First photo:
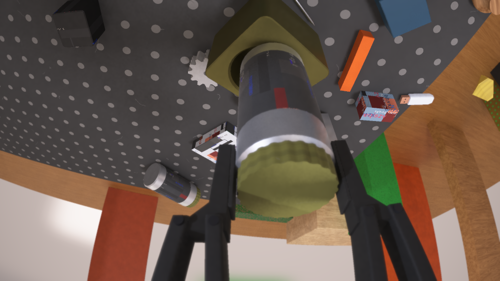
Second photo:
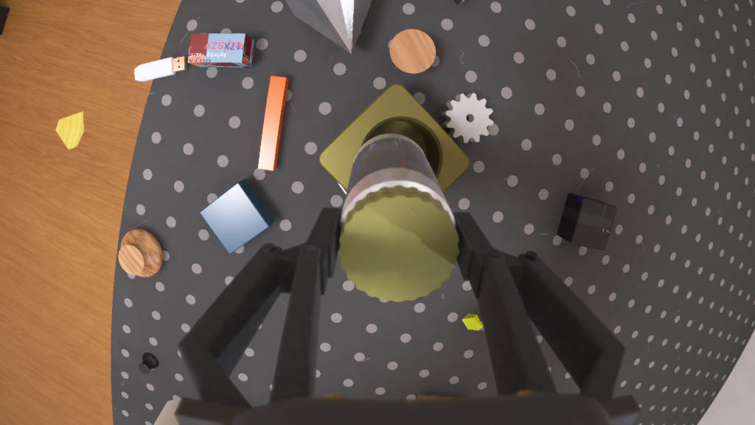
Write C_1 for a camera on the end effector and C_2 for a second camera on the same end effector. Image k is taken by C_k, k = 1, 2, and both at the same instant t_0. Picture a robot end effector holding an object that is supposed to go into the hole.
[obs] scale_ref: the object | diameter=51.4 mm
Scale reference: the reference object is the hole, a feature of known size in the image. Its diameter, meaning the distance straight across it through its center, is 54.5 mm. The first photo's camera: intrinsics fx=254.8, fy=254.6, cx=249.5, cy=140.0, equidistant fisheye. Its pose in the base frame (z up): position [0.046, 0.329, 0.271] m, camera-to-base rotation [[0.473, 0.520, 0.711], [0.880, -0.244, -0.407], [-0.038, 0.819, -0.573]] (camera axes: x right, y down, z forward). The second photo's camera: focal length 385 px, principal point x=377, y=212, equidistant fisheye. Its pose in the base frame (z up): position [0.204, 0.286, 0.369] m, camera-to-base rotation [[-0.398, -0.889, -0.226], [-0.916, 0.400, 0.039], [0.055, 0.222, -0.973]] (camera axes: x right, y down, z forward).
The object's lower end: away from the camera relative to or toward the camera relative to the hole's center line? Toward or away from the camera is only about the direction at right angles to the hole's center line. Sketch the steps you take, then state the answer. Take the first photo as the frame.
Leading end at x=272, y=70, hole at x=262, y=74
Gap along the axis ≈ 4.4 mm
Pushed straight in, it lands at x=271, y=67
Its miss has a component of 7.0 px toward the camera
Scale that way ≈ 0.92 px/mm
Offset = 7.0 / 0.92 = 7.6 mm
So: toward
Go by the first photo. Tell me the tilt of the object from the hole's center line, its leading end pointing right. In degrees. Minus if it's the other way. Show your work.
Leading end at x=272, y=70
50 mm back along its center line: x=277, y=107
If it were straight, that would be at x=273, y=117
The difference has a component of 3.8 px right
At about 1.5 px/mm, that's 3.8 / 1.5 = 2.5 mm
Its back end leans asin(2.5 / 50) = 3° that way, so its leading end points left
So: -3
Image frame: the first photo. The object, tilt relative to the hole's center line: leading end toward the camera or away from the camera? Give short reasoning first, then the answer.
Leading end at x=272, y=70
50 mm back along its center line: x=277, y=107
If it were straight, that would be at x=273, y=117
The difference has a component of 8.5 px toward the camera
At about 0.99 px/mm, that's 8.5 / 0.99 = 8.6 mm
Its back end leans asin(8.6 / 50) = 10° that way, so its leading end points away from the camera
So: away
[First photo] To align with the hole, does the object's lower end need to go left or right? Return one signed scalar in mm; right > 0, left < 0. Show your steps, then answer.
Leading end at x=272, y=70, hole at x=262, y=74
Gap along the axis ≈ 4.4 mm
Pushed straight in, it lands at x=271, y=67
Its miss has a component of 9.6 px right
Scale that way ≈ 1.2 px/mm
Offset = 9.6 / 1.2 = 8.0 mm
So: -8.0
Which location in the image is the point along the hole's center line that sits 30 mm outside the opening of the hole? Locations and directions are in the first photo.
x=262, y=99
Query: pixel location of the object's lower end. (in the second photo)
x=390, y=170
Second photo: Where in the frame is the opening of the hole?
x=401, y=158
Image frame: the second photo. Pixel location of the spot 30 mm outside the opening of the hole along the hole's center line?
x=407, y=162
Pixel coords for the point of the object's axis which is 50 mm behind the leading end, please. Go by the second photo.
x=393, y=195
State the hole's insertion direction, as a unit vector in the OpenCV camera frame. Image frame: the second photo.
[-0.06, -0.22, 0.97]
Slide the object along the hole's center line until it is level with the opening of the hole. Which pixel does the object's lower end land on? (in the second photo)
x=389, y=169
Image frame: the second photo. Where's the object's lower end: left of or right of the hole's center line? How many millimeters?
left, 8.2 mm
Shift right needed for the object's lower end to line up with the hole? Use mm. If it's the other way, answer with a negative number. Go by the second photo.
8.2
